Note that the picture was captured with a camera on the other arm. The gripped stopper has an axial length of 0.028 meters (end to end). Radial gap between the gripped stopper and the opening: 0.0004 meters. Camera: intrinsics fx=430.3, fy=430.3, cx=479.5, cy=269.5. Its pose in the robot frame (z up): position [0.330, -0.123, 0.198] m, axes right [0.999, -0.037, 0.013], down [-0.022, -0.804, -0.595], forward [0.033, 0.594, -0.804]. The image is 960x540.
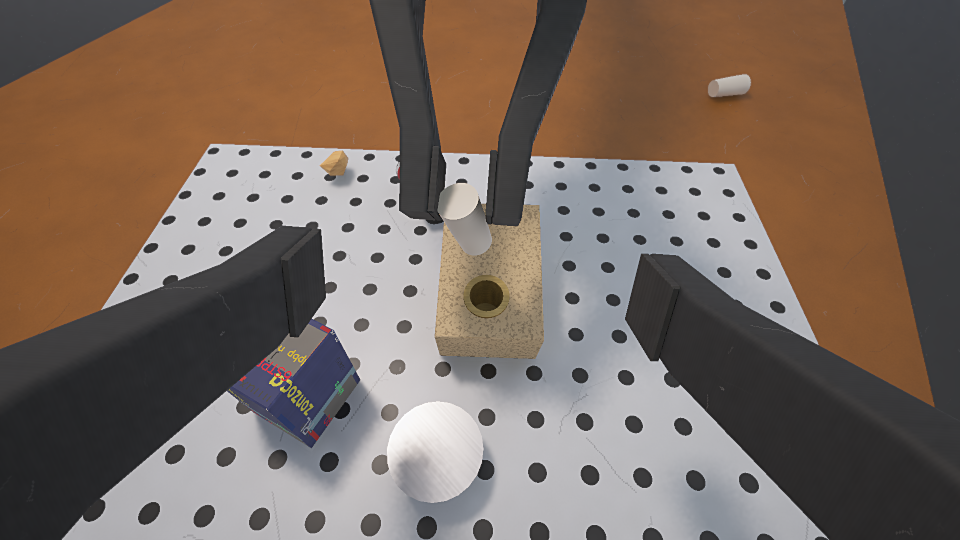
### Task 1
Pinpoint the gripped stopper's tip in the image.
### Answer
(476, 241)
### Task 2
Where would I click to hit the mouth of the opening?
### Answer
(486, 295)
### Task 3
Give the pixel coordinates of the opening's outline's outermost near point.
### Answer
(486, 311)
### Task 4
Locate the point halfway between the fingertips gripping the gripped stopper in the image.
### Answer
(462, 218)
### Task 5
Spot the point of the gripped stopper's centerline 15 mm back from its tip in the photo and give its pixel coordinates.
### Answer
(466, 221)
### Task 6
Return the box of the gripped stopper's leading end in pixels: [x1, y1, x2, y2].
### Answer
[461, 227, 491, 255]
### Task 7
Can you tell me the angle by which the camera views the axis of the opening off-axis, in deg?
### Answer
23 degrees
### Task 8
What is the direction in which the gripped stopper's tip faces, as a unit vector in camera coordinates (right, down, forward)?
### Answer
[0.23, 0.44, 0.87]
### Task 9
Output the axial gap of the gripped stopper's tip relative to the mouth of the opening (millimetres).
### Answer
30 mm
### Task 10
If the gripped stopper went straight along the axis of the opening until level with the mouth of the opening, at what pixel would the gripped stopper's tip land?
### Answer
(476, 273)
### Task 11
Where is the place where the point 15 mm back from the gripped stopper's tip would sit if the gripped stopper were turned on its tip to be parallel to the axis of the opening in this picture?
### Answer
(476, 220)
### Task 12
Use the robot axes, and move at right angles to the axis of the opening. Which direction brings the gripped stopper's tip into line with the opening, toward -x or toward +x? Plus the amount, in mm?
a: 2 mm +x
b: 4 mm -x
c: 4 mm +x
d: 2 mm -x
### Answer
c
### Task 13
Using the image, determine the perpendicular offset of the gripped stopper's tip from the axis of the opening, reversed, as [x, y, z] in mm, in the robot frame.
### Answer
[4.2, -10.7, -1.9]
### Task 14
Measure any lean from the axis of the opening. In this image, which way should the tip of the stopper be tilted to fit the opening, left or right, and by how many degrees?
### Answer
Left, 14 degrees
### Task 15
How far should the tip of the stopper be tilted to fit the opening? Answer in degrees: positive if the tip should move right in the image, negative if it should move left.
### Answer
-14°
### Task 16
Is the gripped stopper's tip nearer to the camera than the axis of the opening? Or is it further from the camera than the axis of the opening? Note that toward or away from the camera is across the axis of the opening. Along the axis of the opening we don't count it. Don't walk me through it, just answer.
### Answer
further
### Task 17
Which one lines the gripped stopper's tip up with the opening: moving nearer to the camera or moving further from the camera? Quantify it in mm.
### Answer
nearer, 11 mm
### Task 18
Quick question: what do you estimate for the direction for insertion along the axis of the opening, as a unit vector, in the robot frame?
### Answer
[0.01, 0.18, -0.98]
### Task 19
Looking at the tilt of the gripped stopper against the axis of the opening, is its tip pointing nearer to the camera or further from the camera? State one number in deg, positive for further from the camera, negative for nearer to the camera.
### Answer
0
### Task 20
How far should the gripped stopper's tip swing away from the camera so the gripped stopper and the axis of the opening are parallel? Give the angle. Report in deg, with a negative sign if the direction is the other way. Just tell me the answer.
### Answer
0
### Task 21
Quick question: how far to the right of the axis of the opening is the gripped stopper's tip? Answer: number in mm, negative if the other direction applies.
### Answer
-5
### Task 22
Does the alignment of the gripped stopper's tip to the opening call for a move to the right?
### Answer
yes
